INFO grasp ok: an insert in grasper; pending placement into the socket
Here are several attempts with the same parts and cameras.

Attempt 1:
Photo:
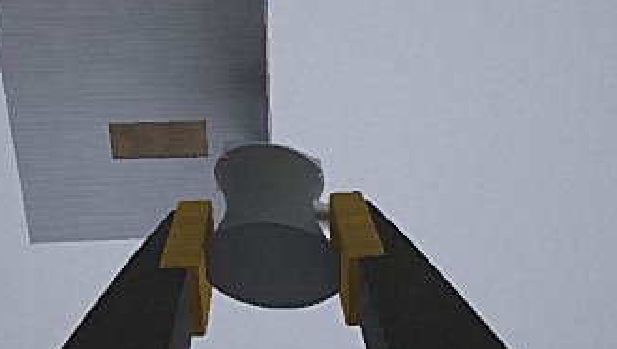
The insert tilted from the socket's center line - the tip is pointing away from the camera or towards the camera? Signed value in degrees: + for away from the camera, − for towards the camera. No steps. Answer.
0
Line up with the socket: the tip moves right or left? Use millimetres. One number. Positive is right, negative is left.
-30

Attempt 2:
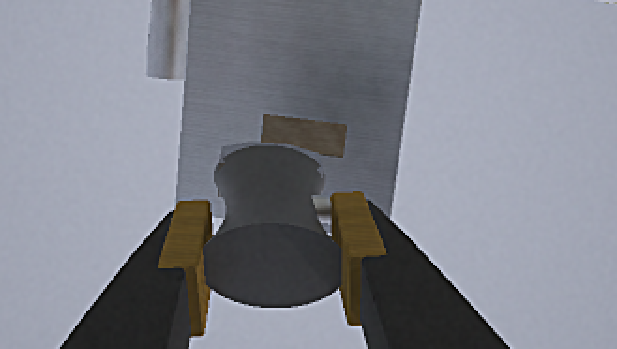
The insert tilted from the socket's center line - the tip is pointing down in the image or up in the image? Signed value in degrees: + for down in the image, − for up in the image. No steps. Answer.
-9
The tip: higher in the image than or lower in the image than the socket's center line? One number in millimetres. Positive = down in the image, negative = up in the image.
-1
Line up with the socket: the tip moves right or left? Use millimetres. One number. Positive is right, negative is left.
+7

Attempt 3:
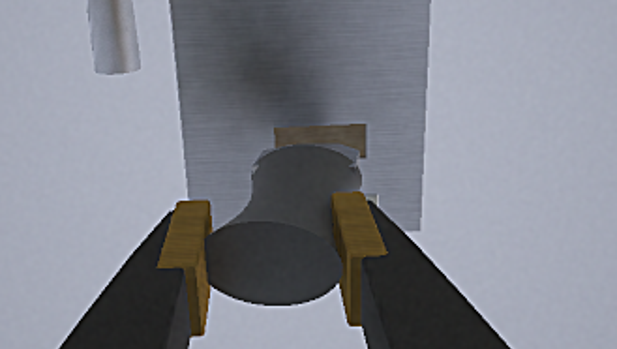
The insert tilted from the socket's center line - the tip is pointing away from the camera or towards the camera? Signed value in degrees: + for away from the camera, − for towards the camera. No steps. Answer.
+4
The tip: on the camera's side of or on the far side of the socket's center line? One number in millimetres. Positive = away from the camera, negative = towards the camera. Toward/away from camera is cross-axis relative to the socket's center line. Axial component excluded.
-2
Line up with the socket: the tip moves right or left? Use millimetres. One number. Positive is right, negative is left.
+1
